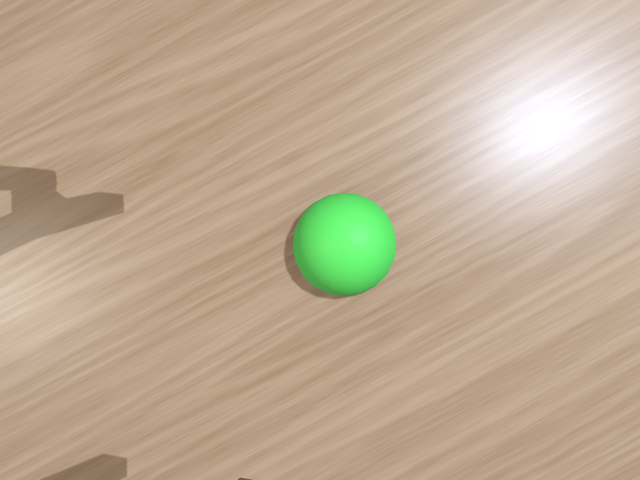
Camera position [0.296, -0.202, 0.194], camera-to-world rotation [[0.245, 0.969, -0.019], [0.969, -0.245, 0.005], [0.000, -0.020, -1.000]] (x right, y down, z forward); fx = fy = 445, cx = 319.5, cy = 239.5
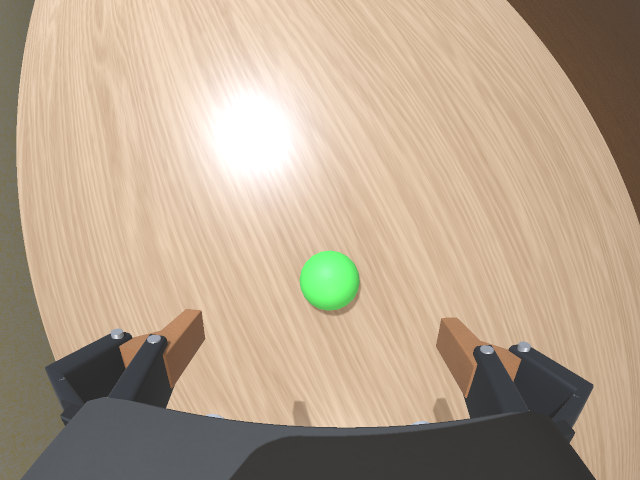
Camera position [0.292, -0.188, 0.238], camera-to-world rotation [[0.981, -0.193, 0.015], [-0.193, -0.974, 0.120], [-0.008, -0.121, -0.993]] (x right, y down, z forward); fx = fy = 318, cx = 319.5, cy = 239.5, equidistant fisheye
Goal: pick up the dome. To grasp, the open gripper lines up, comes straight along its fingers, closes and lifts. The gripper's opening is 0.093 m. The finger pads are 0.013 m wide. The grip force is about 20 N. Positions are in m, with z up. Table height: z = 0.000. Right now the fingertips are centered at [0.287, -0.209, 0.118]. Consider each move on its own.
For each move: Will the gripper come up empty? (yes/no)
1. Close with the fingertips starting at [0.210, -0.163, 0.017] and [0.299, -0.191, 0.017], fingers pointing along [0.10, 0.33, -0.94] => yes
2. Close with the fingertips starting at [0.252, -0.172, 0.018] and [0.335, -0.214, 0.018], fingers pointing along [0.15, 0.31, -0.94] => yes
